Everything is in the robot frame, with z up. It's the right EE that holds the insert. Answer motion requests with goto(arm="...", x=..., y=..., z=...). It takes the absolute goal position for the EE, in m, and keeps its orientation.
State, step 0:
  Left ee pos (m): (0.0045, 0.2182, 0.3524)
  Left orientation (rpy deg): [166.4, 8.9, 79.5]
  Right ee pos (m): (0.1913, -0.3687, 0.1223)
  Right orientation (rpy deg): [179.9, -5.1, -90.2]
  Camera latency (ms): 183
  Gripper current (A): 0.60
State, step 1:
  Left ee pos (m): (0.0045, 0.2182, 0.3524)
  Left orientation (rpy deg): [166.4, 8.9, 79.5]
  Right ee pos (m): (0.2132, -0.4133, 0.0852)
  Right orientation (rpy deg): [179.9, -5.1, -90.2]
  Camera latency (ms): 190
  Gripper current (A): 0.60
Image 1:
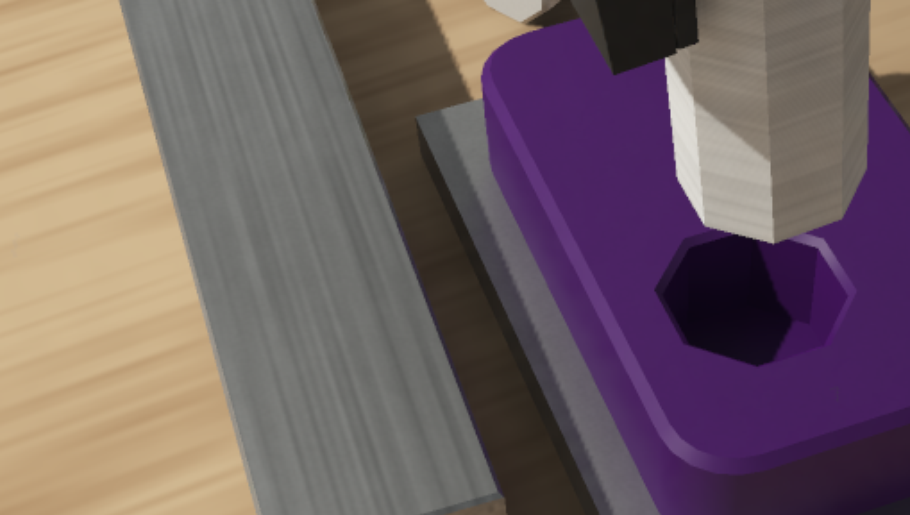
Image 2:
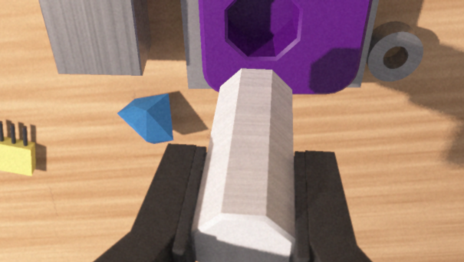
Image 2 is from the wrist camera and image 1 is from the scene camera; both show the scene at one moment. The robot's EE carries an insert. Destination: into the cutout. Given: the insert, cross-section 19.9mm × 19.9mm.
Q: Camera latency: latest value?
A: 190 ms
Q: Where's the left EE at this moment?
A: (0.0045, 0.2182, 0.3524)
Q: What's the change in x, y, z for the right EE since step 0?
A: (0.0219, -0.0446, -0.0371)
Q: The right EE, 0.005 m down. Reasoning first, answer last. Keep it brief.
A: Now at (0.2132, -0.4133, 0.0852)
Move by (0.0000, 0.0000, -0.0050)
x: 0.2132 + 0.0000 = 0.2132
y: -0.4133 + 0.0000 = -0.4133
z: 0.0852 - 0.0050 = 0.0802
Final answer: goto(arm="right", x=0.2132, y=-0.4133, z=0.0802)
